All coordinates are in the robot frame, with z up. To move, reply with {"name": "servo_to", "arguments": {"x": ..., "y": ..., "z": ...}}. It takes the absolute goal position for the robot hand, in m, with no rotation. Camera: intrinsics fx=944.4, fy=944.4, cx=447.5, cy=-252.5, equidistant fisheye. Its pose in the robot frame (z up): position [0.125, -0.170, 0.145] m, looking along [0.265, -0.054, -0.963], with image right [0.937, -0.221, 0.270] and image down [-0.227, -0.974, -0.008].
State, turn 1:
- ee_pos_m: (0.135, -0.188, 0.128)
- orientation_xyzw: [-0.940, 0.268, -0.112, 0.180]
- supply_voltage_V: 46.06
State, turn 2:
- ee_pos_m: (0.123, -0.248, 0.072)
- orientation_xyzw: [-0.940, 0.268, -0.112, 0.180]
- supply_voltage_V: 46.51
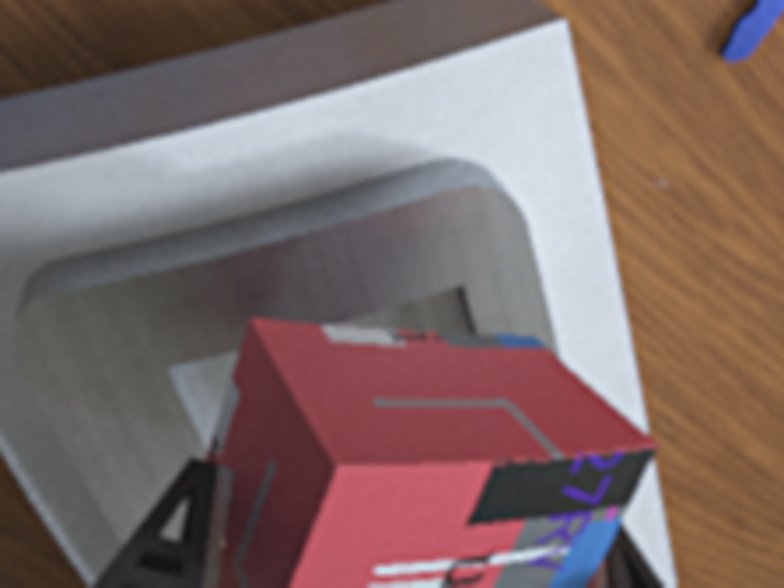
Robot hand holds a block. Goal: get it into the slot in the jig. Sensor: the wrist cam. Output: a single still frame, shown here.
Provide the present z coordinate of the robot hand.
0.072
